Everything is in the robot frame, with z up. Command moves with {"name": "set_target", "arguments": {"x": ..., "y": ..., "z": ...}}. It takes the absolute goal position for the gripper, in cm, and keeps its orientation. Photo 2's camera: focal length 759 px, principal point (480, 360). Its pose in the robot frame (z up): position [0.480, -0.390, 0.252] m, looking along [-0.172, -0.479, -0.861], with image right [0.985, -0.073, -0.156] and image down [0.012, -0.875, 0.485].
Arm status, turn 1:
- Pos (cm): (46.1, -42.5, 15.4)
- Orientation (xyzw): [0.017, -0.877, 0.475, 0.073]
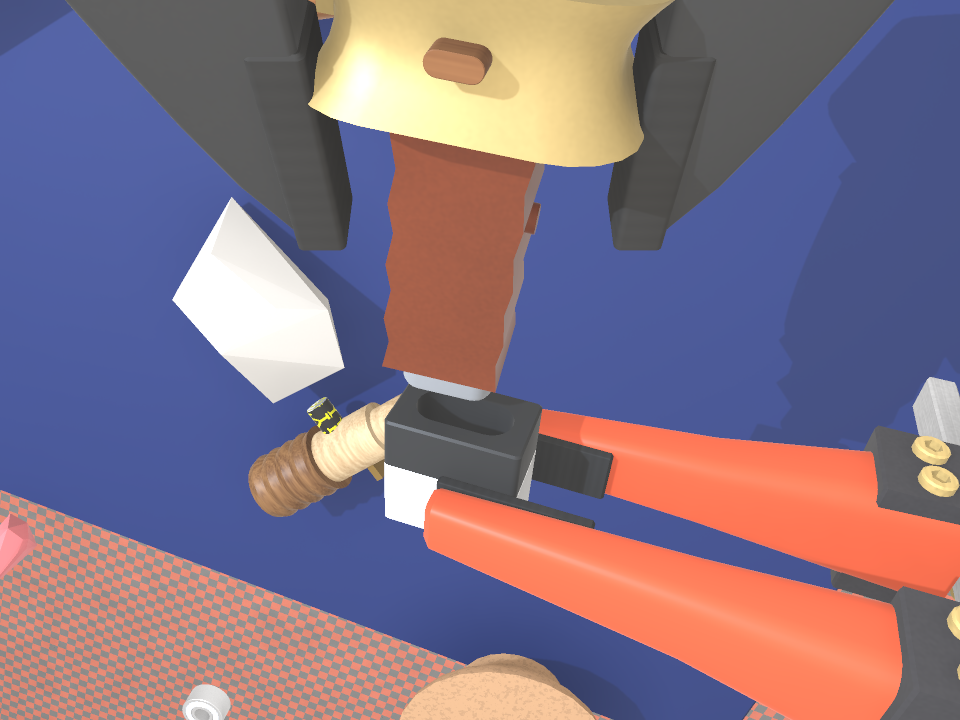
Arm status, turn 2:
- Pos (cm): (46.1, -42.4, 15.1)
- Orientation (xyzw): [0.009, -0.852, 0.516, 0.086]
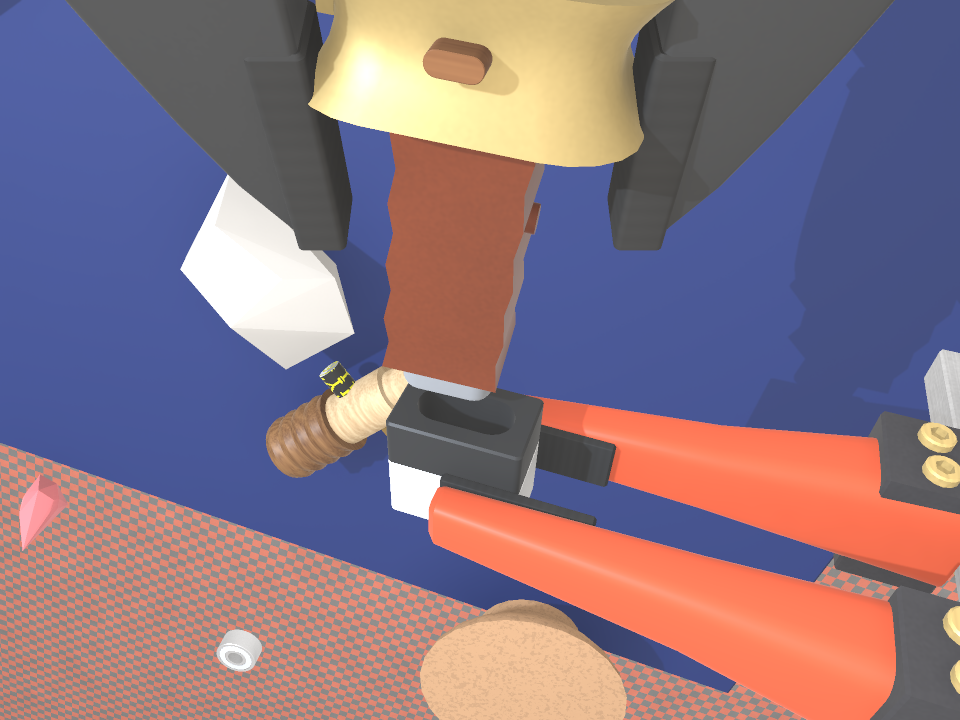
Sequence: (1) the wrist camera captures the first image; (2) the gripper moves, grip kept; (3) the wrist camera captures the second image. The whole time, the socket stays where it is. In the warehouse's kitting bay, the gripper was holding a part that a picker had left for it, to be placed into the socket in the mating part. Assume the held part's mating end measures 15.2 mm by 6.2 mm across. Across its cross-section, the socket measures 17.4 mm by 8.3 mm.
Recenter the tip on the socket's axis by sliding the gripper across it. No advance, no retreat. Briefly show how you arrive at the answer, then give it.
Now at (46.1, -42.4, 15.1)
Move by (0.3, -0.1, 0.1)
x: 46.1 + 0.3 = 46.4
y: -42.4 - 0.1 = -42.5
z: 15.1 + 0.1 = 15.2
Answer: {"name": "set_target", "arguments": {"x": 46.4, "y": -42.5, "z": 15.2}}
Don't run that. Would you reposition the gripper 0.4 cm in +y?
{"name": "set_target", "arguments": {"x": 46.1, "y": -42.0, "z": 15.1}}
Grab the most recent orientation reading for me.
[0.009, -0.852, 0.516, 0.086]
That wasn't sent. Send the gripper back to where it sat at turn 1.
{"name": "set_target", "arguments": {"x": 46.1, "y": -42.5, "z": 15.4}}
